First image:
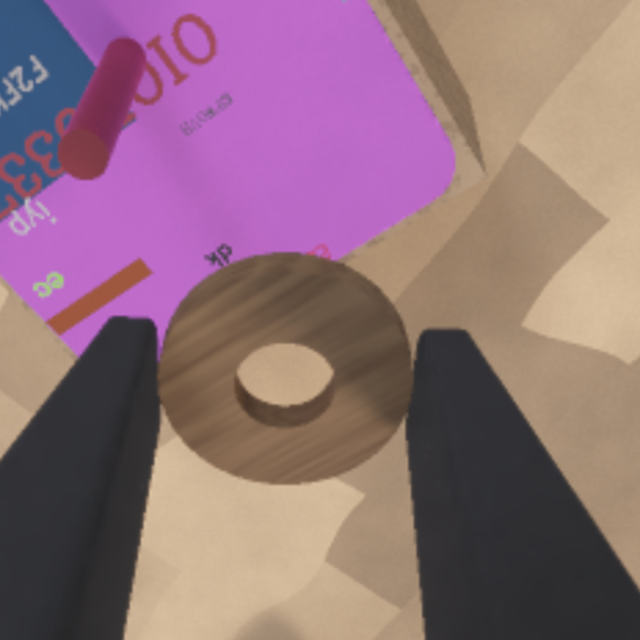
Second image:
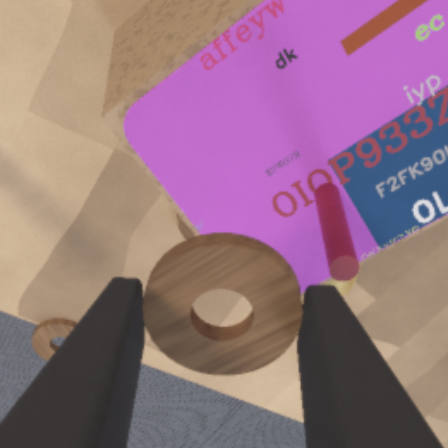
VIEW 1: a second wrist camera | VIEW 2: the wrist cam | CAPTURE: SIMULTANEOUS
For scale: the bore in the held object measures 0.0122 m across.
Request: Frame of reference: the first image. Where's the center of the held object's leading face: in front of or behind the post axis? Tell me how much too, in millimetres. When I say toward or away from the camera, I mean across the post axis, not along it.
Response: behind, 4.5 mm
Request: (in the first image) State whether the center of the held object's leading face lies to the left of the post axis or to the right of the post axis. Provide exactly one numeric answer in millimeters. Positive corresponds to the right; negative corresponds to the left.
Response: 31.9
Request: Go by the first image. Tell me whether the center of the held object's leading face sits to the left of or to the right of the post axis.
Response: right
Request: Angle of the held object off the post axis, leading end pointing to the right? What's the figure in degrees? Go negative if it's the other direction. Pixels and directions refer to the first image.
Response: -0.7
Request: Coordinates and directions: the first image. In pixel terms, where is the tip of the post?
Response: (83, 155)
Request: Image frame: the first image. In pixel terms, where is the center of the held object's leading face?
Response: (285, 364)
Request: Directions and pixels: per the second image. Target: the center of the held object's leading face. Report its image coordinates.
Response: (222, 301)
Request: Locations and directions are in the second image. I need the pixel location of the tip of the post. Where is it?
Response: (344, 268)
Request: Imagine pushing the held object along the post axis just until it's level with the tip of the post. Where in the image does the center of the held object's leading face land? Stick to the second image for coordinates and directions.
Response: (225, 221)
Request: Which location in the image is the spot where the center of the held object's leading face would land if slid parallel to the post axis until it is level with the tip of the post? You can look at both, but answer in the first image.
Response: (290, 239)
